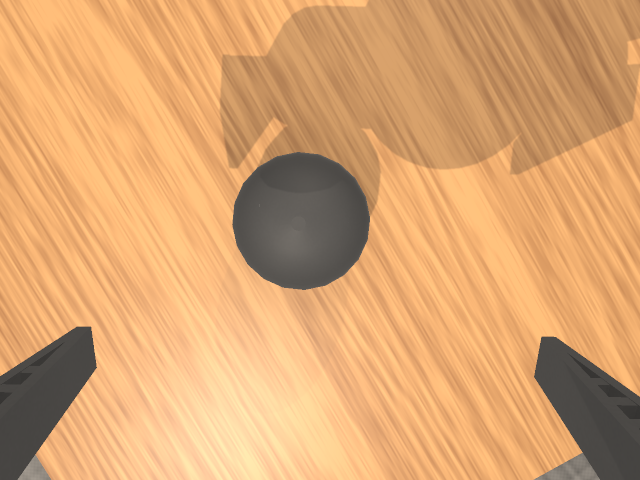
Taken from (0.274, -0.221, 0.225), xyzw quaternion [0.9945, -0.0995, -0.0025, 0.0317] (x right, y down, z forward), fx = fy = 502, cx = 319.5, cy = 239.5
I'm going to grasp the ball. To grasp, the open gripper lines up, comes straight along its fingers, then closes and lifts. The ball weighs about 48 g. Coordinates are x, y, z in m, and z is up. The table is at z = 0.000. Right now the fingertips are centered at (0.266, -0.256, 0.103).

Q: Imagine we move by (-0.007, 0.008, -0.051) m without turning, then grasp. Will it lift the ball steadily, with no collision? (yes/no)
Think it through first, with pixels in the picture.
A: Open fingertips: (133, 288) and (449, 295)
Their height above the table: 0.052 m
Way in: clear.
Between the pads: nothing. They close 0.006 m short of it.
Answer: no
